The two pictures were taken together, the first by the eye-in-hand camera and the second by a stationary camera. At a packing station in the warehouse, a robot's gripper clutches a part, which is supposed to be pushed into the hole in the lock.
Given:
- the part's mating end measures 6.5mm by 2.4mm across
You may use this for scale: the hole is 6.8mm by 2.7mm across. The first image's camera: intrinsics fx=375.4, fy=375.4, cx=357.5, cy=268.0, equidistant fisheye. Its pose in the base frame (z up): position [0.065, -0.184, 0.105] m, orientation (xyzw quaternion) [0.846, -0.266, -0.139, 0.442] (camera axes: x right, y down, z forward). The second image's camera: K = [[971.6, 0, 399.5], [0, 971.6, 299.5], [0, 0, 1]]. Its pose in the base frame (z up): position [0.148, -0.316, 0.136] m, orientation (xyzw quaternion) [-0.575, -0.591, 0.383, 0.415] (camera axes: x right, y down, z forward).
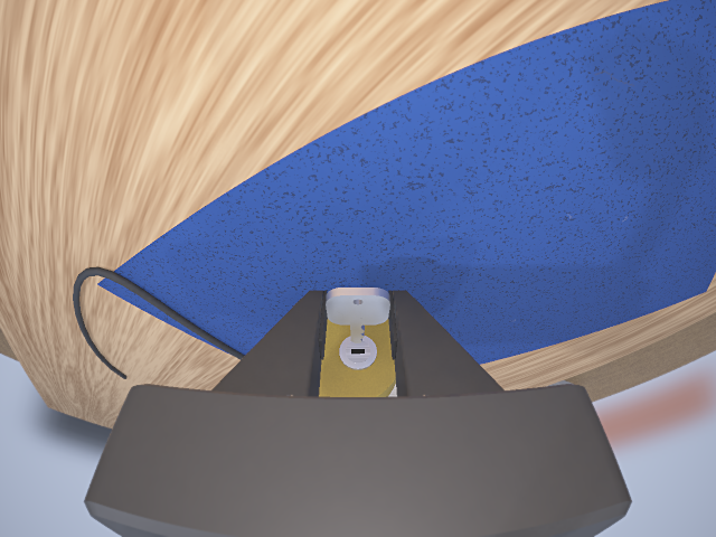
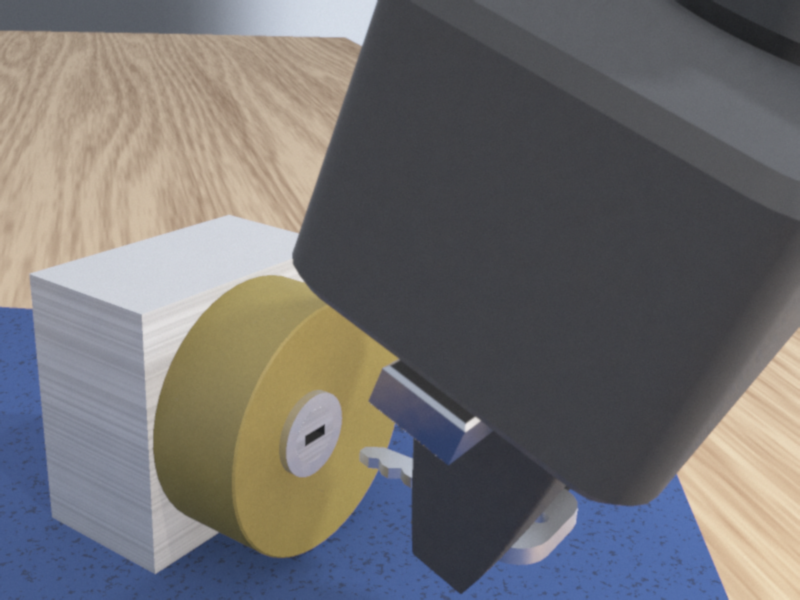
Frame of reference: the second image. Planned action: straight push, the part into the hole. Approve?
Yes. It's lined up and straight, so slide it straight in.
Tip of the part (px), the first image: x=357, y=341
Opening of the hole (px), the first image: x=358, y=351
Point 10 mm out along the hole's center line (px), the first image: x=357, y=343
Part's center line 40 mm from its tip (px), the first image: x=357, y=298
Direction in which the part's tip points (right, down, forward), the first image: [0.00, 0.57, 0.82]
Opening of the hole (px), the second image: x=315, y=435
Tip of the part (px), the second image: x=362, y=454
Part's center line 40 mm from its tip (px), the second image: x=534, y=523
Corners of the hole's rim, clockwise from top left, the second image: x=305, y=435, x=325, y=423, x=324, y=434, x=304, y=446
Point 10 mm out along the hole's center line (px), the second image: x=352, y=449
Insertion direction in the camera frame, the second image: [-0.83, -0.24, 0.51]
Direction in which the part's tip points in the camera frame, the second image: [-0.82, -0.24, 0.51]
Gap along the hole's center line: 12.6 mm
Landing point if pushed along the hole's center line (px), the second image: x=315, y=435
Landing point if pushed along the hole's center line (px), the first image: x=358, y=351
